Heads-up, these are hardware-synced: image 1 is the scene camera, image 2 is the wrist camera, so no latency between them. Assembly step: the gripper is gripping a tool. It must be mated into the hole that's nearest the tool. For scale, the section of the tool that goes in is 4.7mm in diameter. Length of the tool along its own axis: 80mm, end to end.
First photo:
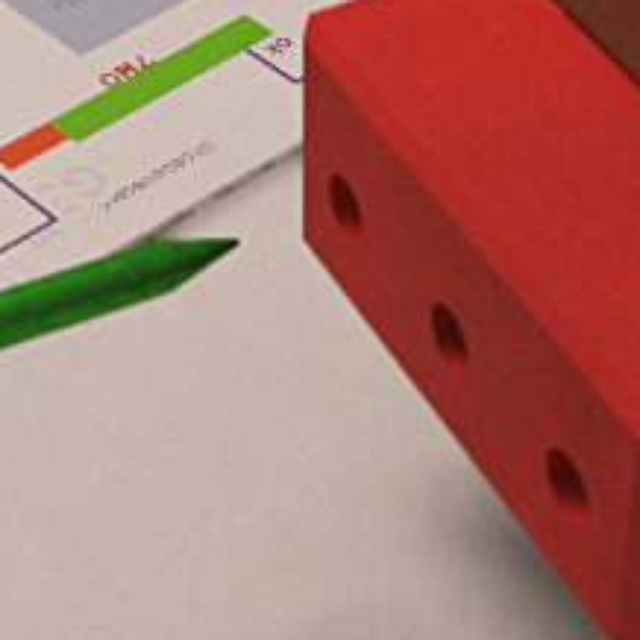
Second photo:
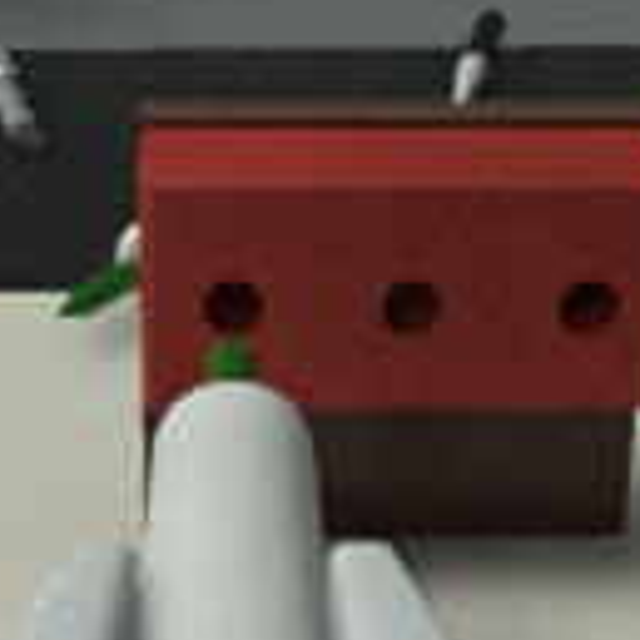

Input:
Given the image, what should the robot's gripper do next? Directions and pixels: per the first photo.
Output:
It's lined up and straight, so guide it straight in.

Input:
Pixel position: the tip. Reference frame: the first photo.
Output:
(238, 241)

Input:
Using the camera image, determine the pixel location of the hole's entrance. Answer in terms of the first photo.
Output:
(345, 207)

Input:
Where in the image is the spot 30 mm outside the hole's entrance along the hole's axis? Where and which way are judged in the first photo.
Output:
(19, 316)

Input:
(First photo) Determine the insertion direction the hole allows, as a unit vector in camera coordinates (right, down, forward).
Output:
[0.91, -0.29, 0.30]

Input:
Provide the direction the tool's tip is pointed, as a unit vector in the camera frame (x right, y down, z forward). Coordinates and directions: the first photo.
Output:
[0.91, -0.29, 0.30]

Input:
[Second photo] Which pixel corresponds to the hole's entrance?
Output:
(233, 308)

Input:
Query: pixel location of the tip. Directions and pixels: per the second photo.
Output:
(233, 339)

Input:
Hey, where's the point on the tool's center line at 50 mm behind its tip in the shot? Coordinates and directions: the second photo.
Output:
(233, 564)

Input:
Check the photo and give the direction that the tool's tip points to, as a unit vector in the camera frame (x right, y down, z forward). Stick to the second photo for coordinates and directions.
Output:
[0.00, -0.40, 0.92]

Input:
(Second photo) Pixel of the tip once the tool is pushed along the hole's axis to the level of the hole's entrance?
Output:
(232, 306)

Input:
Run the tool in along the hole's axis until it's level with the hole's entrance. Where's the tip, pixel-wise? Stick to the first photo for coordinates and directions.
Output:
(345, 205)

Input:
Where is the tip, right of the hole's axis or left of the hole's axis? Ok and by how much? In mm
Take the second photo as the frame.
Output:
0.0 mm

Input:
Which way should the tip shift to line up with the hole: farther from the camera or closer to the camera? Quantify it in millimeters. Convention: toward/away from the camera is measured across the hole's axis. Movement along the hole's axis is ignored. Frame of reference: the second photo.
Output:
farther, 0.2 mm

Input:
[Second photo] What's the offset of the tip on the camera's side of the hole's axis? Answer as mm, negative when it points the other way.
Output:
+0.2
